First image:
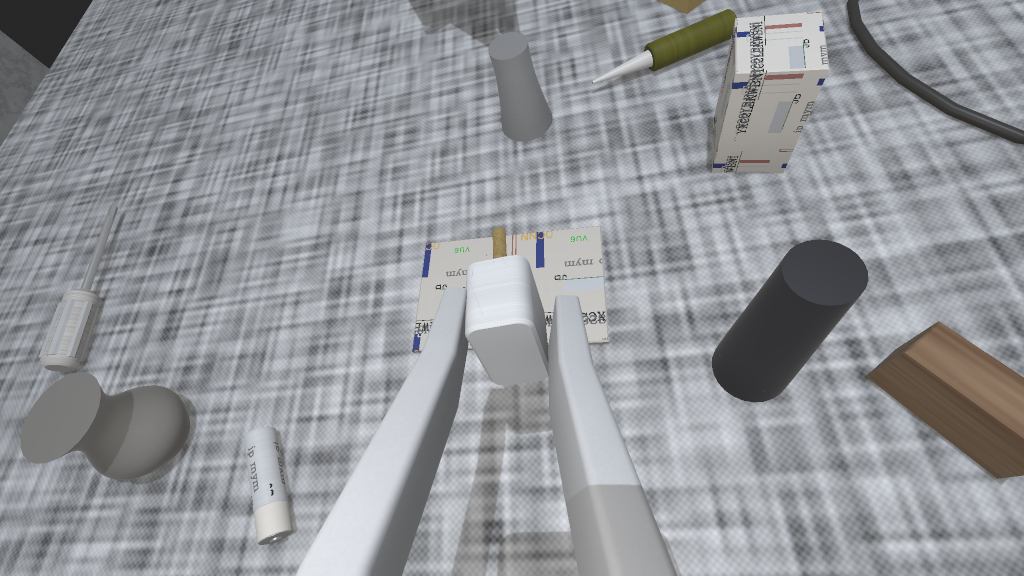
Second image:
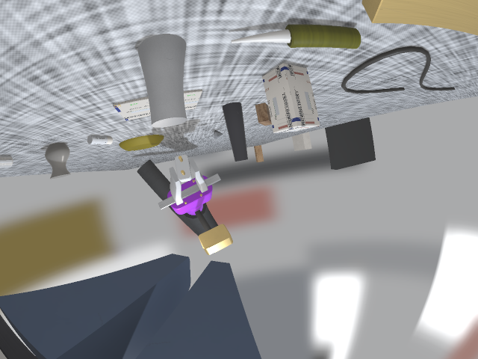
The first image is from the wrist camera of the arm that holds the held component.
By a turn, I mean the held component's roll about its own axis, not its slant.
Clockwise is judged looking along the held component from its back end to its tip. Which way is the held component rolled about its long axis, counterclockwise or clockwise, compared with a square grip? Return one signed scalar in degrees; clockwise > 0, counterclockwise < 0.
-16
